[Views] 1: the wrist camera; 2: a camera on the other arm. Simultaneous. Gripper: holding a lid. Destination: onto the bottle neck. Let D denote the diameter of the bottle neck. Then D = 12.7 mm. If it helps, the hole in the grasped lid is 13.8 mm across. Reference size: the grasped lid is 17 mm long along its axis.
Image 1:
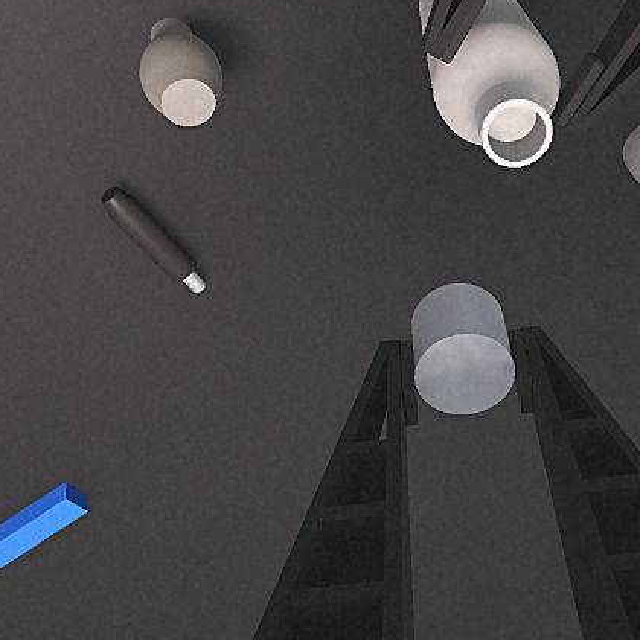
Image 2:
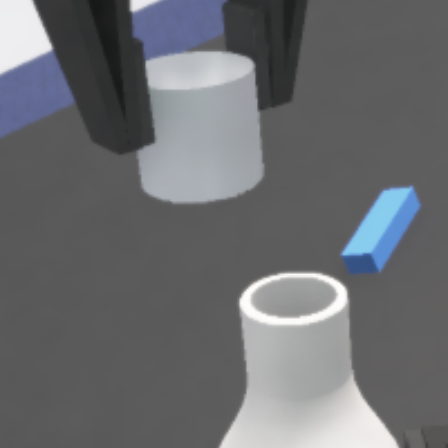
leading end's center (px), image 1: (457, 321)
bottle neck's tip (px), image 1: (516, 134)
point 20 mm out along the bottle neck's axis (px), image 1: (536, 181)
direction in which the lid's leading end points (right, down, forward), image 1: [-0.08, -0.45, 0.89]
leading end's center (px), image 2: (203, 179)
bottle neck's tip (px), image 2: (293, 296)
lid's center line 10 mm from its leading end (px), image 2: (195, 115)
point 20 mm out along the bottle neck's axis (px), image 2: (281, 136)
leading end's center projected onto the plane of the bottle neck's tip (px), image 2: (203, 180)
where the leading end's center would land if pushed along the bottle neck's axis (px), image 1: (457, 321)

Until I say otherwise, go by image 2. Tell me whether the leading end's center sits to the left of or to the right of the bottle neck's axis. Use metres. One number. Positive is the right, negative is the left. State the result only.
-0.0103

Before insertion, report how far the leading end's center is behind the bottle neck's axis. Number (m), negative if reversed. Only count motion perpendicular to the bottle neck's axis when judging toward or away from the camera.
0.0387

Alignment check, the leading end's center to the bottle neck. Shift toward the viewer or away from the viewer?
toward
